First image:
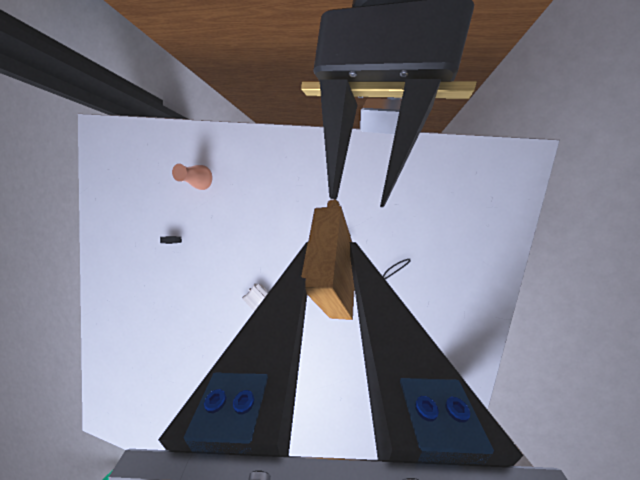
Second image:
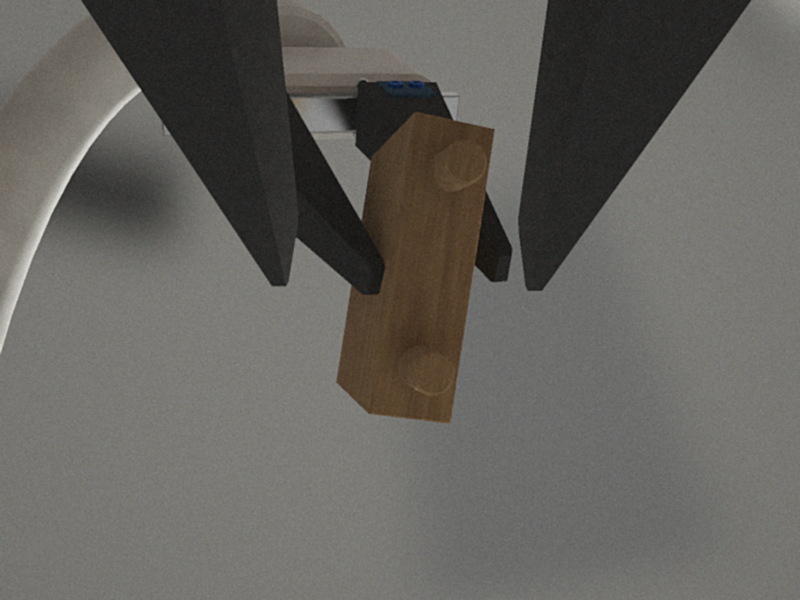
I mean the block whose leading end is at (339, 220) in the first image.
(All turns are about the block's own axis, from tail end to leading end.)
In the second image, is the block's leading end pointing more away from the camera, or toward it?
Toward

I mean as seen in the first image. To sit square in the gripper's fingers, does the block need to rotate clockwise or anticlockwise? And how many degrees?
Clockwise, 14°

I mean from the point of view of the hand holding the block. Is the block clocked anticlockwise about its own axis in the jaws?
Yes
